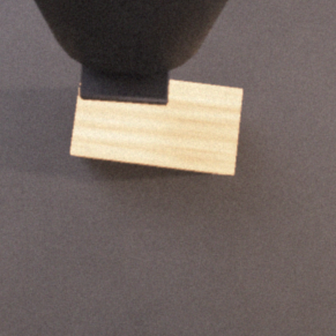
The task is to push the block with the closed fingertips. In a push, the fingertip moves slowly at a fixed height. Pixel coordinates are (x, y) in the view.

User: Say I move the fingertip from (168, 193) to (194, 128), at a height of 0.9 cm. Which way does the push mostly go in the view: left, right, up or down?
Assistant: up

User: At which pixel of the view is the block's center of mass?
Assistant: (154, 126)

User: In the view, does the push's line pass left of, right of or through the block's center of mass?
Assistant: Right of it

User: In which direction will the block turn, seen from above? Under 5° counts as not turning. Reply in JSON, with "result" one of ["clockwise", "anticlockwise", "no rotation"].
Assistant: {"result": "anticlockwise"}
